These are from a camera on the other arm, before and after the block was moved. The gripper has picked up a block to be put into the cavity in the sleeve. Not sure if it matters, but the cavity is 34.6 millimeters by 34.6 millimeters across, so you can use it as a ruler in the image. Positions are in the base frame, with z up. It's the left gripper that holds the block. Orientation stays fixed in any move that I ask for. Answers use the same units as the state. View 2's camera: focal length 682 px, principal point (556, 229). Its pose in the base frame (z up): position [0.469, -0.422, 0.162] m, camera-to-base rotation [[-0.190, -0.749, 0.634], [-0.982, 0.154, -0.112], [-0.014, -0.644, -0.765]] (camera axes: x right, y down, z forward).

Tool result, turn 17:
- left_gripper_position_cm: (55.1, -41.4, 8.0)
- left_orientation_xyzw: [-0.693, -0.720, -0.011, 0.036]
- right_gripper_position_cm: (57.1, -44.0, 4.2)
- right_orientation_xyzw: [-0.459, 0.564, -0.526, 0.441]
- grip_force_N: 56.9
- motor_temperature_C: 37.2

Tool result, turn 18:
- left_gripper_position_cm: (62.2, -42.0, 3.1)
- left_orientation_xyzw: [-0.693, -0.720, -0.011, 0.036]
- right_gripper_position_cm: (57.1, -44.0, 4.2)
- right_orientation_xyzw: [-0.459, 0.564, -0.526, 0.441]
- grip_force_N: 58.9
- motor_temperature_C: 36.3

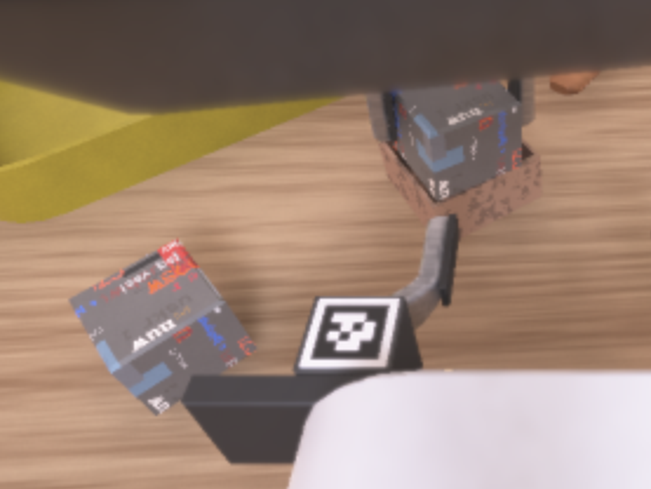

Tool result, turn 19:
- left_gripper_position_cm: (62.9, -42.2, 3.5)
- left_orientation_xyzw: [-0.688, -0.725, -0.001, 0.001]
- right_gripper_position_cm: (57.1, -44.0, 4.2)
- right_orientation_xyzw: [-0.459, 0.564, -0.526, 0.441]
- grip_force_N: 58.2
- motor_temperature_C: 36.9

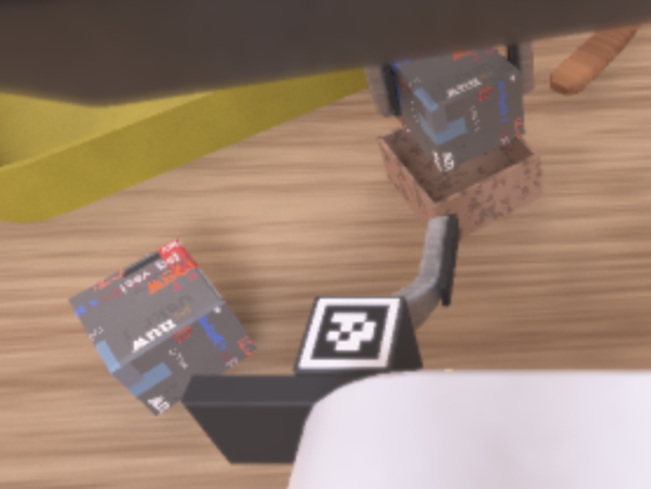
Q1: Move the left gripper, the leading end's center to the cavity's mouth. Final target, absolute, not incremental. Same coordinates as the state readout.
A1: (62.8, -42.0, 3.0)
